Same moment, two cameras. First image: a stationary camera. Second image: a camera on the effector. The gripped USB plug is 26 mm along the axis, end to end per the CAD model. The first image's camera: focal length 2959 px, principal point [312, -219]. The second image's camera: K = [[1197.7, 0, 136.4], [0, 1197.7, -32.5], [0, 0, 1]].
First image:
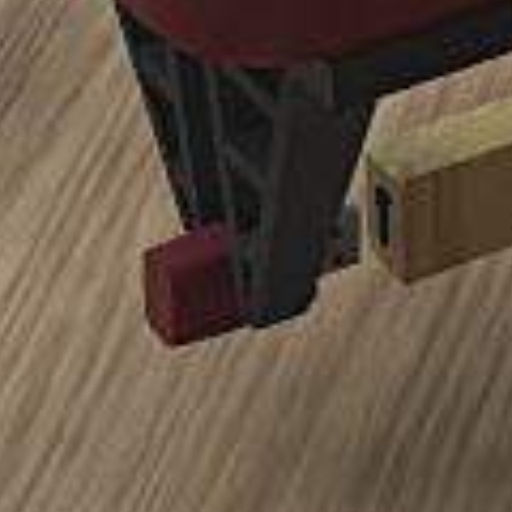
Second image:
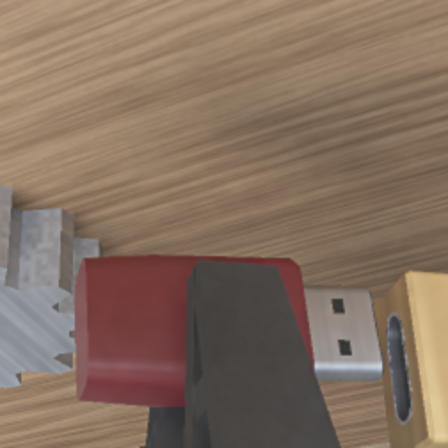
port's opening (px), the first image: [384, 217]
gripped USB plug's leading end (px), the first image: [355, 232]
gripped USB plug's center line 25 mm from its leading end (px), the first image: [163, 297]
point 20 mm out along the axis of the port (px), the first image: [229, 273]
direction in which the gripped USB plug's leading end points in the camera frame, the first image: [0.87, -0.22, 0.44]
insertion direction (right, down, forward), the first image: [0.88, -0.26, 0.41]
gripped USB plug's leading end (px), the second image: [373, 332]
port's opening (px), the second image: [398, 367]
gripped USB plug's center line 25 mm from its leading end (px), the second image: [88, 328]
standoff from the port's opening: 3 mm
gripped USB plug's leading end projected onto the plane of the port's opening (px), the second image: [403, 335]
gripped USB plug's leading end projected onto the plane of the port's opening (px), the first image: [376, 224]

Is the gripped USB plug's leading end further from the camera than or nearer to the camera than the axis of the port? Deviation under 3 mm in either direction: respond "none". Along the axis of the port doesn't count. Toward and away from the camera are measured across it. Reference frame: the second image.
none

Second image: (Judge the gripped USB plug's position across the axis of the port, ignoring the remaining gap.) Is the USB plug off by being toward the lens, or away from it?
Toward the lens, 1 mm.

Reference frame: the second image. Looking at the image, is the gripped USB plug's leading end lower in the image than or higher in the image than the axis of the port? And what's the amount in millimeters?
higher, 3 mm

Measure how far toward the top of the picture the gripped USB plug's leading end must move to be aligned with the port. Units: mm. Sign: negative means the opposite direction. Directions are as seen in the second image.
-3

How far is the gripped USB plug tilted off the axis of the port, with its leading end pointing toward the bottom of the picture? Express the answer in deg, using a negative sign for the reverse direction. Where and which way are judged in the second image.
-3

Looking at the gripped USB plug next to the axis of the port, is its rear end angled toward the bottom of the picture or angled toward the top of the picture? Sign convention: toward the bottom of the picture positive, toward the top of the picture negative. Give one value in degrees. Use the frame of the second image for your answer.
3

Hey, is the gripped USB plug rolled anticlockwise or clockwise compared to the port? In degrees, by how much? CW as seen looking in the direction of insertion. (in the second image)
anticlockwise, 2°

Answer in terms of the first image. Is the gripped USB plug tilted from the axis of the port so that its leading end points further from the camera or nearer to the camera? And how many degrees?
further, 3°
